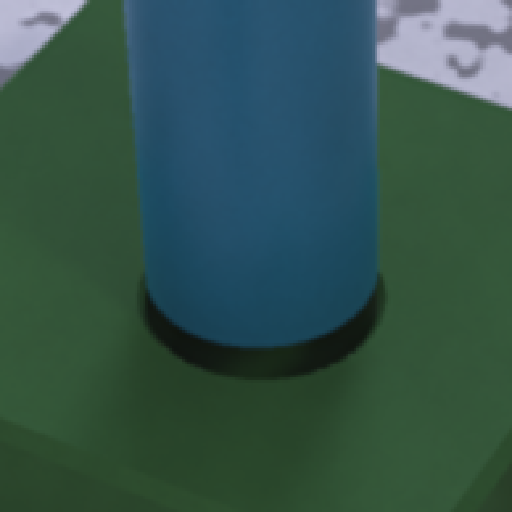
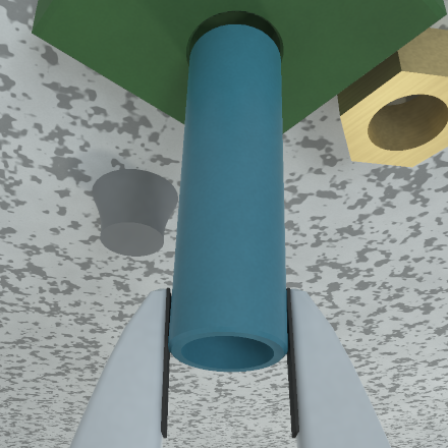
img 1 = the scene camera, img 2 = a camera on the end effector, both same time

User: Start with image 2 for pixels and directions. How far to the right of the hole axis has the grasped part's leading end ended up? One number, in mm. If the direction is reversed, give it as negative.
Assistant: 0.0
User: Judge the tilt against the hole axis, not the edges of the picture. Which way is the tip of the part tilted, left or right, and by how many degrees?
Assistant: Right, 2 degrees
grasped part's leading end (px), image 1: [261, 268]
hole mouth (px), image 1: [261, 295]
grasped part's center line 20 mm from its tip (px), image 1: [255, 117]
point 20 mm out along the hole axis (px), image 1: [262, 146]
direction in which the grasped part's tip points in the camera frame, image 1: [0.03, 0.66, 0.75]
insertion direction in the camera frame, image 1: [-0.01, 0.66, 0.75]
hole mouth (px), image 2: [234, 54]
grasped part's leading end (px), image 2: [235, 64]
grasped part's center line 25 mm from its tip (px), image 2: [233, 135]
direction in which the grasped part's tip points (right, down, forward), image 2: [0.04, -0.90, 0.43]
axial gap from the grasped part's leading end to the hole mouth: 3.8 mm
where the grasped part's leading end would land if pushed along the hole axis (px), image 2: [234, 54]
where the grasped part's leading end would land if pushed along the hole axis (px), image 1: [261, 295]
